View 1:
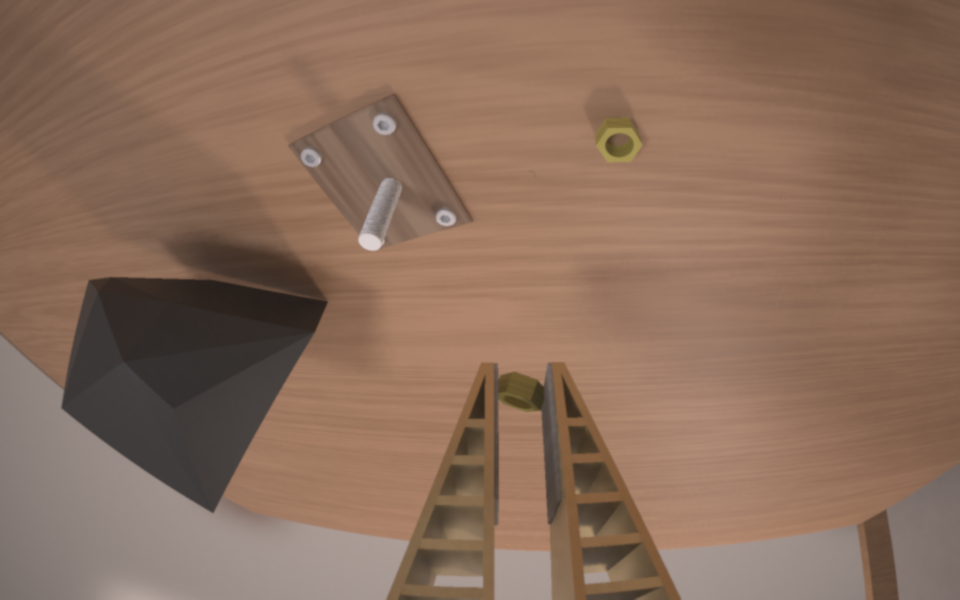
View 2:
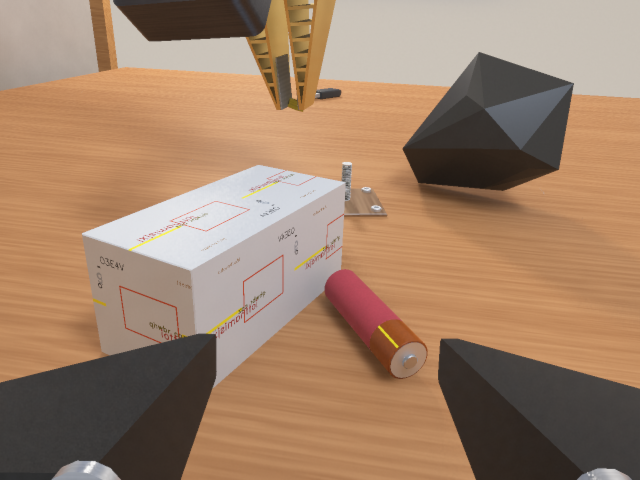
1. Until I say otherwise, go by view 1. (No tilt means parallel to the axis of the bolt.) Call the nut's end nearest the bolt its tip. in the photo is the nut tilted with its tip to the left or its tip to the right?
right
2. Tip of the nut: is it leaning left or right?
Right.
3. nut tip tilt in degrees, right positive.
13.1
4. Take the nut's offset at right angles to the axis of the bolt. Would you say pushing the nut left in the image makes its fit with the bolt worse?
No
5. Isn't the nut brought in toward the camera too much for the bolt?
No
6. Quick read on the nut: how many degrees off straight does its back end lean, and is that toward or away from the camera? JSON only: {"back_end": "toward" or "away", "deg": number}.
{"back_end": "away", "deg": 12.3}
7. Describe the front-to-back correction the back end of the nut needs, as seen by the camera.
Leaning toward the camera
